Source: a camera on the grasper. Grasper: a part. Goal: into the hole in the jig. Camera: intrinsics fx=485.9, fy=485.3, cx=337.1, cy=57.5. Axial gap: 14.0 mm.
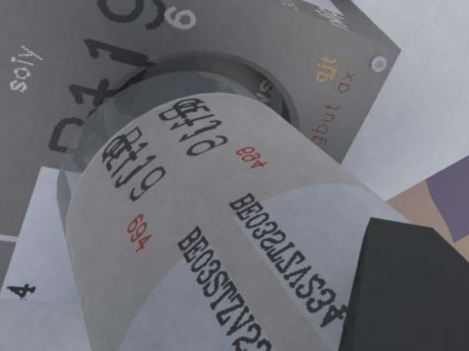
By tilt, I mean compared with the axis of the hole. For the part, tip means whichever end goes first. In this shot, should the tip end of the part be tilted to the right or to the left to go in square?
It should be tilted to the right.
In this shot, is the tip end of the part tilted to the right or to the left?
It's tilted to the left.
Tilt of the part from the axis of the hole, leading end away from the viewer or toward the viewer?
away
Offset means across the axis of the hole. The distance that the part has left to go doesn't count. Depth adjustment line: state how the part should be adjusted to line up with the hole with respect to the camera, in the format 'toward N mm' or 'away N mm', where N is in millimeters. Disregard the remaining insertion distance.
away 3.7 mm
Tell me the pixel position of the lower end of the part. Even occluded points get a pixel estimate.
(175, 167)
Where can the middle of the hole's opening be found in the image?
(200, 144)
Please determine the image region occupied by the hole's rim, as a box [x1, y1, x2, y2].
[96, 58, 292, 218]
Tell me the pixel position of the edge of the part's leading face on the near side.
(168, 78)
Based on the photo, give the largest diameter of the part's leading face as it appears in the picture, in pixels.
208 px
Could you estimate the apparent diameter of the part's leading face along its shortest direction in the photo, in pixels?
159 px
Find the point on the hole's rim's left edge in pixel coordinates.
(96, 153)
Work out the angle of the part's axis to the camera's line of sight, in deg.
34°
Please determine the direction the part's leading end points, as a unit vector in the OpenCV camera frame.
[-0.57, -0.30, 0.77]
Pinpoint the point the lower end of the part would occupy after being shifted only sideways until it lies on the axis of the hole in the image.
(202, 177)
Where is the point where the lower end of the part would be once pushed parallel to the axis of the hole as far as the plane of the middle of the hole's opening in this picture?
(175, 134)
